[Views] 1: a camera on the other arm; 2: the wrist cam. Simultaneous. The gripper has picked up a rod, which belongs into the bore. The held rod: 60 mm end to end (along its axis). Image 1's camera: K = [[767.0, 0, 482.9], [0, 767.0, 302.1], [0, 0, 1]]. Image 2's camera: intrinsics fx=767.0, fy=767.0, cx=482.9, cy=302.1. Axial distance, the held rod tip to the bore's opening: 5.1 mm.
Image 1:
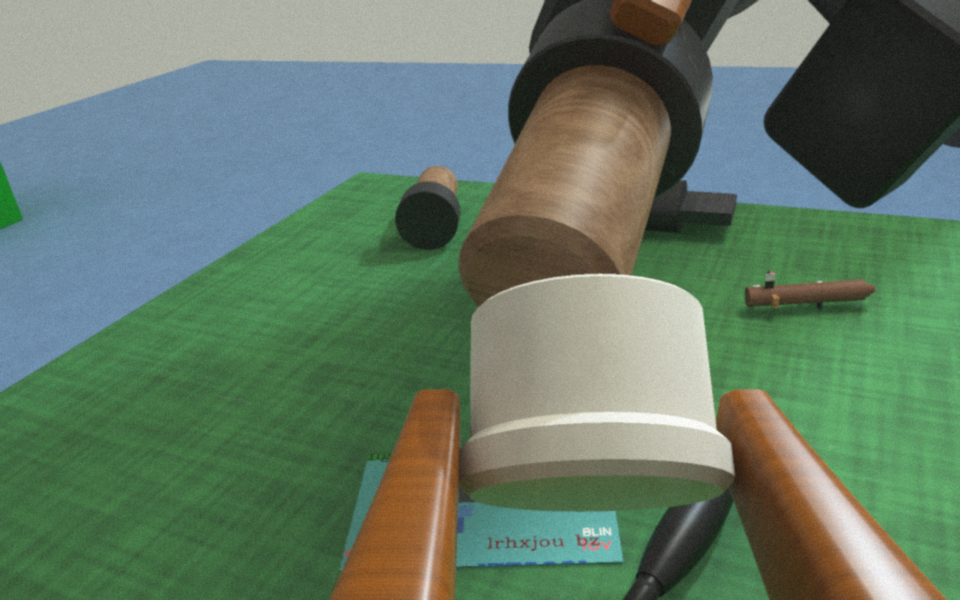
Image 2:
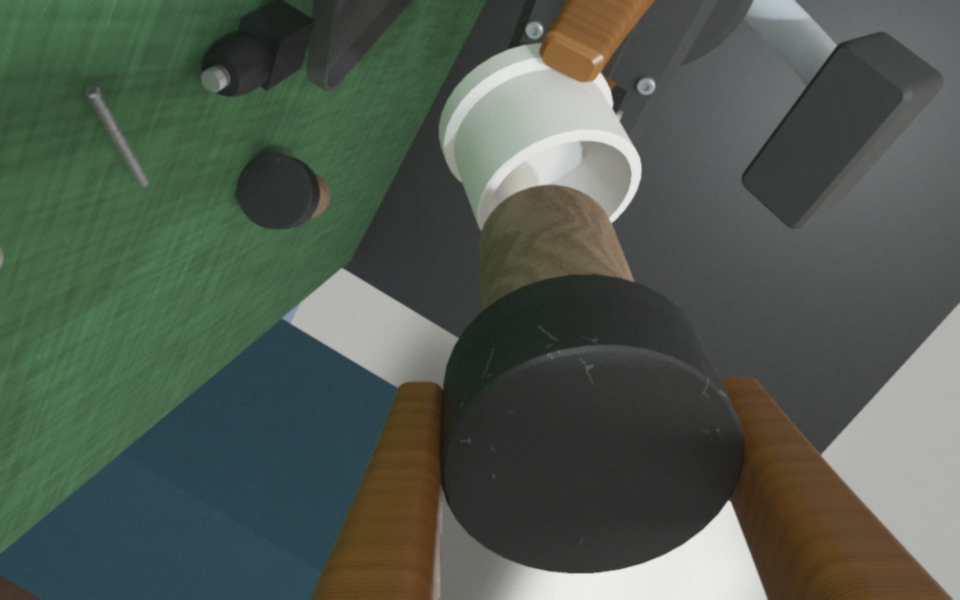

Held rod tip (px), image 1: (535, 292)
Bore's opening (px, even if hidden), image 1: (584, 319)
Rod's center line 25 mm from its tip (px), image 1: (576, 190)
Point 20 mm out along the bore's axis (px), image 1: (578, 194)
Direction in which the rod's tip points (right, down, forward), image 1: [-0.32, 0.69, -0.65]
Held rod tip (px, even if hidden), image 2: (545, 243)
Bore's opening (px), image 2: (560, 198)
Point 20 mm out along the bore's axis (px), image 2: (599, 283)
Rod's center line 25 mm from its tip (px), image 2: (560, 314)
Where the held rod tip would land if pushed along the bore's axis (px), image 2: (536, 223)
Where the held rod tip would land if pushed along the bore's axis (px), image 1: (536, 325)
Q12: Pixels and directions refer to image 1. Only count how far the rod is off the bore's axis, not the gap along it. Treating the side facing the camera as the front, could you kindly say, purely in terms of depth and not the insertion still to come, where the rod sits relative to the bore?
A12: Behind it
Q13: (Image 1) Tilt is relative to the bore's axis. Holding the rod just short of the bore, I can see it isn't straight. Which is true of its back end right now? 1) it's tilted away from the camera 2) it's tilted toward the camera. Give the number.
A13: 1
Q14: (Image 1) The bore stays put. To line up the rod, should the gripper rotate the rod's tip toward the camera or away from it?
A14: Rotate the tip 23° away from the camera.
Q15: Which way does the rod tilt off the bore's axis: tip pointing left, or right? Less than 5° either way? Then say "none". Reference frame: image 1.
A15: Left
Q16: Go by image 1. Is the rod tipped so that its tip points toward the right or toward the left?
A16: Its tip points toward the left.
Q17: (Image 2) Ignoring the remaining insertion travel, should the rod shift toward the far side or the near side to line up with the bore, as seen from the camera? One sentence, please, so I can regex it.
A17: It should shift toward the near side.
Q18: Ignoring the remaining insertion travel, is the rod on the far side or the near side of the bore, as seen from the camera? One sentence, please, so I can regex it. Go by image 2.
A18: It is on the far side.
